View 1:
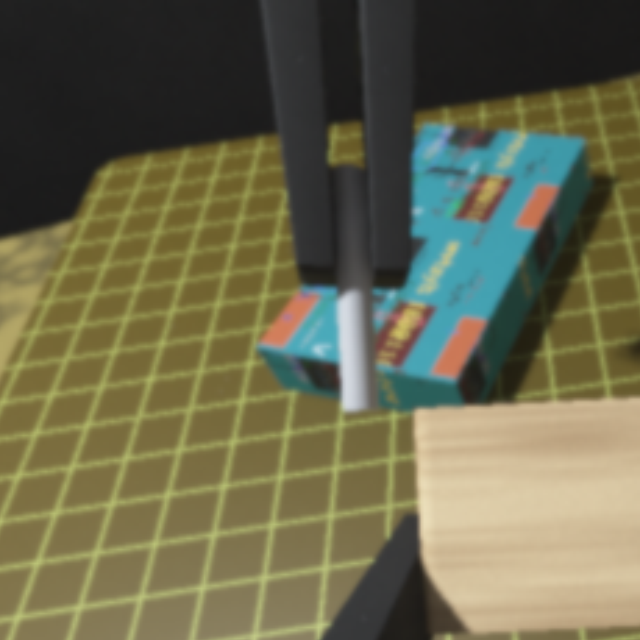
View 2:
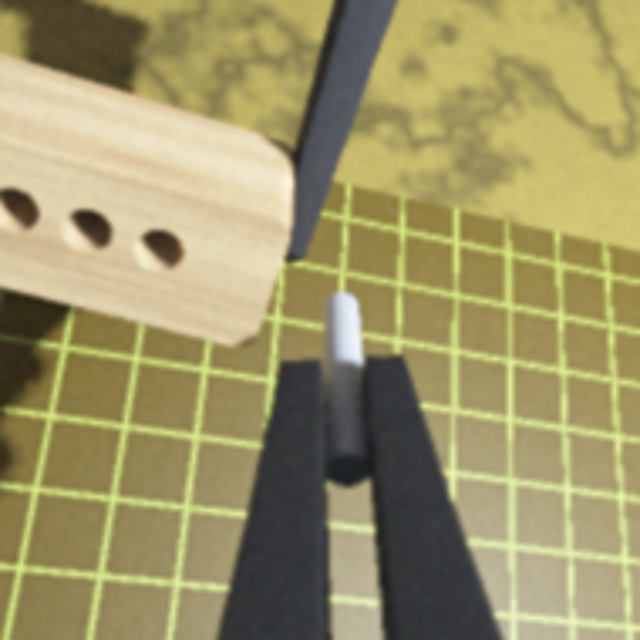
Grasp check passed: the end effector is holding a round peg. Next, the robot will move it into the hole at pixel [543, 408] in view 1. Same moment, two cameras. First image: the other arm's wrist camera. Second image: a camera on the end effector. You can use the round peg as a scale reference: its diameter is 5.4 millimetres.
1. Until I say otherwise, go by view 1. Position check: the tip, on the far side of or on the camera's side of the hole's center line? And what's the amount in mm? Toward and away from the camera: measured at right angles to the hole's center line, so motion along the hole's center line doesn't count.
far side, 7.4 mm
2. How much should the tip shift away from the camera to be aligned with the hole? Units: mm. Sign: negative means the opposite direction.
-7.4
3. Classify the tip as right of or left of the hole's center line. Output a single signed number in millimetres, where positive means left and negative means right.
28.2
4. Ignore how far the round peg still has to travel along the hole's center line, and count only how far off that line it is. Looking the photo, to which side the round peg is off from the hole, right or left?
Left
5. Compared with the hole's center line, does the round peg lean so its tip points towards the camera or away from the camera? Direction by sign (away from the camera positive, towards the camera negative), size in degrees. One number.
0.0
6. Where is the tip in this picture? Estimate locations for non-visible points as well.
[361, 411]
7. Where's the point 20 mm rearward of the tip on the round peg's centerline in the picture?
[355, 285]
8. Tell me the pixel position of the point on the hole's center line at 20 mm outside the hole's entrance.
[536, 281]
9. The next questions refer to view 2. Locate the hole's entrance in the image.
[159, 250]
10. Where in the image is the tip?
[340, 308]
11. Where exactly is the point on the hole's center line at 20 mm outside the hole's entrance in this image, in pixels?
[137, 319]
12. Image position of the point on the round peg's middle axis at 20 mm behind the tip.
[343, 382]
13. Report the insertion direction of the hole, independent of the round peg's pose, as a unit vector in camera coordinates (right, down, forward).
[-0.03, -0.51, 0.86]
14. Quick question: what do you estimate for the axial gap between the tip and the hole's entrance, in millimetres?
1.1 mm
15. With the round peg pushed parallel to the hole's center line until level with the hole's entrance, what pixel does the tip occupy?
[339, 304]
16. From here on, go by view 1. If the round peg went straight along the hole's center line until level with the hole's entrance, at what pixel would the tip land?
[361, 417]
